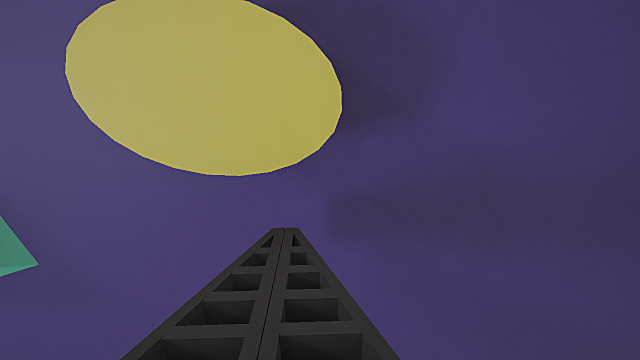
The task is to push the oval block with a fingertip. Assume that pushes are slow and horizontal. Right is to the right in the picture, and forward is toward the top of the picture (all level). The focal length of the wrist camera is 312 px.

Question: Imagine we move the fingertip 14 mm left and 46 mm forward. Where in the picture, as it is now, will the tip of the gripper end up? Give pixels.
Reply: [235, 119]

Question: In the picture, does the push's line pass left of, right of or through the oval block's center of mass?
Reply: Through it

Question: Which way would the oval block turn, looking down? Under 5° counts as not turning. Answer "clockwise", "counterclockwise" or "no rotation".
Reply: no rotation

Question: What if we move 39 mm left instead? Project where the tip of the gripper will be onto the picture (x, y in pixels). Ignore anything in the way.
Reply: [174, 251]
